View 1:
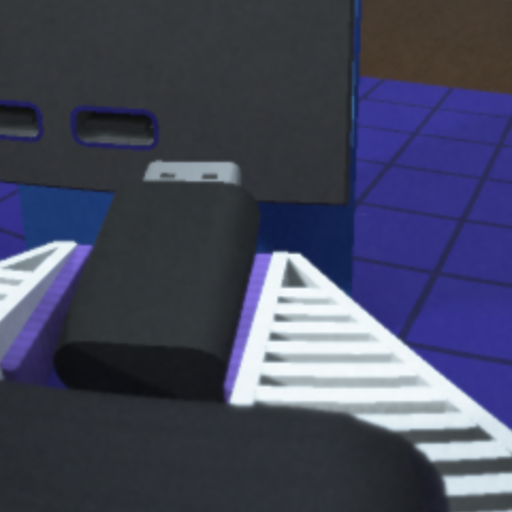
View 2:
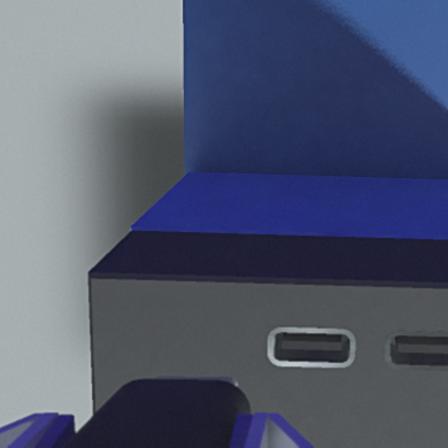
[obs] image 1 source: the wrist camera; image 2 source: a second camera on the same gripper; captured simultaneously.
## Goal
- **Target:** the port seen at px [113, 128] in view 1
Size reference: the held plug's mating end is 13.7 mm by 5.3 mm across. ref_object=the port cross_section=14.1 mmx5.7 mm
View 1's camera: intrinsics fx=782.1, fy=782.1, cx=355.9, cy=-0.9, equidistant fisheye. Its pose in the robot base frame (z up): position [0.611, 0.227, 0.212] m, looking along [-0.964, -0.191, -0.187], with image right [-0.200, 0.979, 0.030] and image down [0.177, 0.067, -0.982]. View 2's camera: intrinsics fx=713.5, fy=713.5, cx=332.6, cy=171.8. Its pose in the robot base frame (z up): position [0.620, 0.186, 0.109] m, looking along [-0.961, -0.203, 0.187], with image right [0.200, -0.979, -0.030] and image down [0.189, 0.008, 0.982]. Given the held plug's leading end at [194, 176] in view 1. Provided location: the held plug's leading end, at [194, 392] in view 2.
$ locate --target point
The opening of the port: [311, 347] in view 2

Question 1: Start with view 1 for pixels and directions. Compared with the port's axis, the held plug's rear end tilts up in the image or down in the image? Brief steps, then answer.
Tip at [194, 176]
30 mm back along its center line: [158, 314]
If it were straight, that would be at [144, 281]
The difference has a component of 34.1 px down in the image
At about 7.37 px/mm, that's 34.1 / 7.37 = 4.6 mm
Its rear end leans asin(4.6 / 30) = 9° that way, so its tip points up in the image
Answer: Down

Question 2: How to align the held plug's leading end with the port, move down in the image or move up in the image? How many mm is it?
0.6 mm up

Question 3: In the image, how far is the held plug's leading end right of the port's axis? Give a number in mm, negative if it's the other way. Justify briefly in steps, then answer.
Tip at [194, 176], port at [113, 128]
Gap along the axis ≈ 17.9 mm
Pushed straight in, it lands at [215, 134]
Its miss has a component of 101.3 px right
Scale that way ≈ 5.69 px/mm
Offset = 101.3 / 5.69 = 17.8 mm
Answer: 17.8

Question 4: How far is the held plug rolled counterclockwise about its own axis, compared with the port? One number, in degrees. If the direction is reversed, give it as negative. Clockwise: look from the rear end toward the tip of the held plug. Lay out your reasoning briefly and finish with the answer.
Across its tip, its midline runs from [149, 175] to [241, 177]
Matched to the port, that would run from [149, 174] to [241, 178]
So it's rolled about 2° counterclockwise
Answer: 2

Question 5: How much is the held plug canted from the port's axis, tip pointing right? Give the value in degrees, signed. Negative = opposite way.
-2

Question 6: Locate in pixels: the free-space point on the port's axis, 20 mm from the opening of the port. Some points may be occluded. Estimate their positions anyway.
[75, 173]

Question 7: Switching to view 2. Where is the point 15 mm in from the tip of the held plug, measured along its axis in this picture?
[169, 430]

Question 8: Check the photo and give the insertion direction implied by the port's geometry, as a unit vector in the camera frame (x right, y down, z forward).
[0.00, -0.19, 0.98]

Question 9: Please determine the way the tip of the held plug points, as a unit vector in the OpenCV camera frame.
[0.03, -0.03, 1.00]

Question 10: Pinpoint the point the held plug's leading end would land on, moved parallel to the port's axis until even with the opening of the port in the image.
[213, 344]

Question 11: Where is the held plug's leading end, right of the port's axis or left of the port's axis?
Left

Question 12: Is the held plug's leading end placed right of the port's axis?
No
